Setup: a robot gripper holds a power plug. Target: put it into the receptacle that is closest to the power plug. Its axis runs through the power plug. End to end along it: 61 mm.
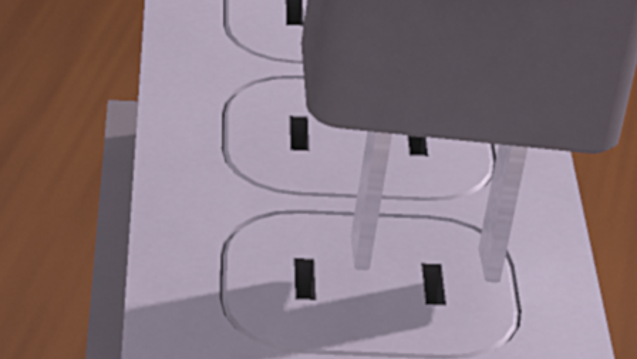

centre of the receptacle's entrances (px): [369, 281]
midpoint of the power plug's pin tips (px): [424, 262]
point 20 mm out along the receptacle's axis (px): [388, 107]
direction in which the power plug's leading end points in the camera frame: [-0.12, 0.83, 0.54]
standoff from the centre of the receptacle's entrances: 3.1 mm
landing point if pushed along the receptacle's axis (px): [420, 287]
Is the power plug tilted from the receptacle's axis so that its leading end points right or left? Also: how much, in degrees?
left, 2.8°
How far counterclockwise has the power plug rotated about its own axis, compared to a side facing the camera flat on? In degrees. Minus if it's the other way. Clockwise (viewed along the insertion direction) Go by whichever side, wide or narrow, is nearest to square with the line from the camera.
+9.7
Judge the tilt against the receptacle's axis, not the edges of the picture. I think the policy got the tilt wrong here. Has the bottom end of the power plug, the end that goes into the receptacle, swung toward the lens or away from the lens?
toward
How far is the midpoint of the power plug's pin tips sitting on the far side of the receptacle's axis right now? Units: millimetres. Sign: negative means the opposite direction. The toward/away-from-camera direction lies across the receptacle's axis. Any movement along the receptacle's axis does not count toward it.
-0.1
